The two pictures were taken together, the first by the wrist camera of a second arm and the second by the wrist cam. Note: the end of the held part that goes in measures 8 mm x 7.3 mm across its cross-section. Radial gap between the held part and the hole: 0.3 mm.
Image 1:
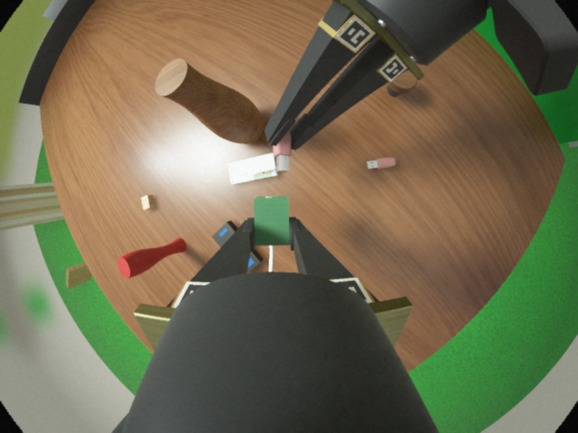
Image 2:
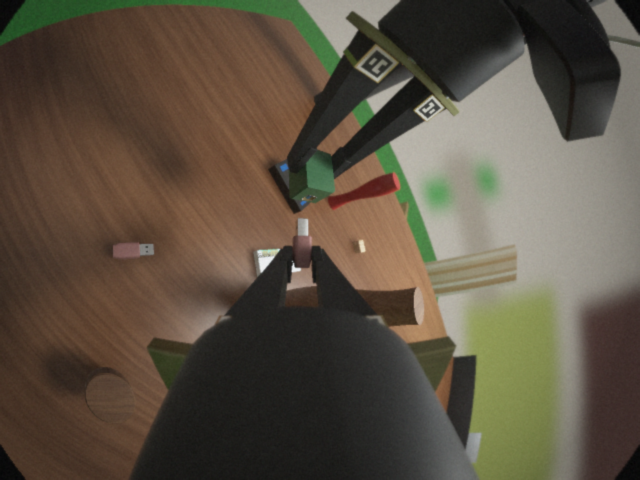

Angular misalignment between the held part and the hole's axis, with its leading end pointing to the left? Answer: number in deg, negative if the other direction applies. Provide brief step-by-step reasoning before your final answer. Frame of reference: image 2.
Leading end at (301, 219)
30 mm back along its center line: (301, 263)
If it were straight, that would be at (304, 262)
The difference has a component of 2.9 px to the left
At about 1.5 px/mm, that's 2.9 / 1.5 = 1.9 mm
Its tail end leans asin(1.9 / 30) = 4° that way, so its leading end points to the right
Final answer: -4

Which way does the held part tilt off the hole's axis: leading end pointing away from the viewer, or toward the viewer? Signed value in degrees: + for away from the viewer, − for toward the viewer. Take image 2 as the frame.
-4

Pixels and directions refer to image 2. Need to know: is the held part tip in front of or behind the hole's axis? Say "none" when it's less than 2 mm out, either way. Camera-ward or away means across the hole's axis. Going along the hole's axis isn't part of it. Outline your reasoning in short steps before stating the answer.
Image 2: leading end at (301, 219), hole at (309, 198)
Image 1: leading end at (282, 171), hole at (270, 196)
Let g be the gap along the axis, d the offset away from image 2's camera, and s the offset to the right in image 2
s ≈ -6.3 mm
In image 2 it looks 14.5 mm out along the axis: 0.92 g + 0.4 d + 0.01 s = 14.5
In image 1 it looks 8.8 mm across the axis (right is positive): -0.56 d - 0.83 s = 8.8
Solving: g = 18.6 mm, d = -6.4 mm
Final answer: in front
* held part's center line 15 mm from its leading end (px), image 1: (282, 152)
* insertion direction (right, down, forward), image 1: [0.01, 0.99, 0.12]
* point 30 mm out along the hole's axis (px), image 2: (312, 237)
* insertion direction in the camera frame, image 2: [-0.08, -0.97, 0.23]
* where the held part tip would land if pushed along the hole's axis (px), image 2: (300, 195)
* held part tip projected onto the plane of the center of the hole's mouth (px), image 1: (282, 196)
